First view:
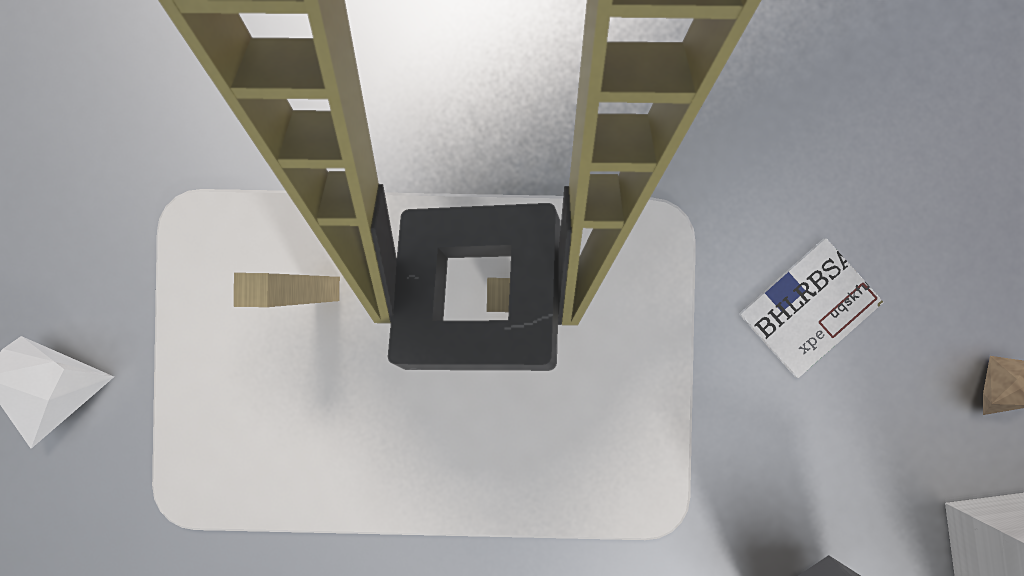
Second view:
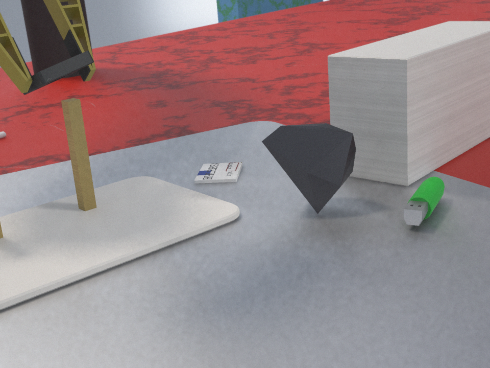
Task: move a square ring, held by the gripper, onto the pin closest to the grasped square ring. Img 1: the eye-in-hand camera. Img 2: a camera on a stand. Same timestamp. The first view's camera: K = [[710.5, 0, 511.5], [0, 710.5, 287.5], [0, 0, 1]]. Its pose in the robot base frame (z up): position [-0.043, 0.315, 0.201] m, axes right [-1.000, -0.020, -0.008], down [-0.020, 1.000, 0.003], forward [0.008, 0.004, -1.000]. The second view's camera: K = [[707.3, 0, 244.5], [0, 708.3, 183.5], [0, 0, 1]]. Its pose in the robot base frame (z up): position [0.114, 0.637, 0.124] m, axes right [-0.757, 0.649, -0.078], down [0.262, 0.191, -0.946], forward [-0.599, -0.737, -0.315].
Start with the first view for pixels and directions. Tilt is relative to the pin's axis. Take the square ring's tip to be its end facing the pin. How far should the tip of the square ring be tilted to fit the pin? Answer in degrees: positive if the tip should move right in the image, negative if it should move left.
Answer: -12°

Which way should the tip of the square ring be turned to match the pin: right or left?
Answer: Left

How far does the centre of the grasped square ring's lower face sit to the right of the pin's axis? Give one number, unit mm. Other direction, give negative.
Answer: -4.0

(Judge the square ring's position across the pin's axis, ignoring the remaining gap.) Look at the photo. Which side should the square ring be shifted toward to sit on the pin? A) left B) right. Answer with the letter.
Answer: B

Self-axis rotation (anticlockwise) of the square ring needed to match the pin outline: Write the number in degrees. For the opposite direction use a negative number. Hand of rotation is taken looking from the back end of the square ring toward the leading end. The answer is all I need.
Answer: -1

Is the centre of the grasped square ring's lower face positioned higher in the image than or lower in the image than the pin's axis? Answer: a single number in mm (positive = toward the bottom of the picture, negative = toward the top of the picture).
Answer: -0.6

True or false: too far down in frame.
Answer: False

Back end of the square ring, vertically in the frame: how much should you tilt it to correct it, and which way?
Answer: 16°, down
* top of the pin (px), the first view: (504, 295)
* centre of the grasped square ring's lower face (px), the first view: (480, 292)
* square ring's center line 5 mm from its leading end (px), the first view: (473, 284)
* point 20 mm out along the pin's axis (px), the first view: (501, 296)
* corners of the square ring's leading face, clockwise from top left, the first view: (412, 221), (560, 215), (557, 371), (399, 370)
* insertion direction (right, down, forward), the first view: [0.01, 0.00, 1.00]
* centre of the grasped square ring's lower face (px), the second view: (58, 78)
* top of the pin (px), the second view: (70, 100)
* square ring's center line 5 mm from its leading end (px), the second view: (54, 69)
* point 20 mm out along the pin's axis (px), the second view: (64, 59)
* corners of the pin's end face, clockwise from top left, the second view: (61, 100), (73, 98), (80, 99), (67, 102)
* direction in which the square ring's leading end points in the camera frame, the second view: [0.41, 0.88, 0.22]
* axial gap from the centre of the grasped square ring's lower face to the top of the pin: 11.1 mm
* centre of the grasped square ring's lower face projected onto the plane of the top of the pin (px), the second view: (62, 101)
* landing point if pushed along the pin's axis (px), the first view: (483, 291)

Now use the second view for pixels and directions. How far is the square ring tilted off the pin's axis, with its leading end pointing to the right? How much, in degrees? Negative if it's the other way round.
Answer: 18
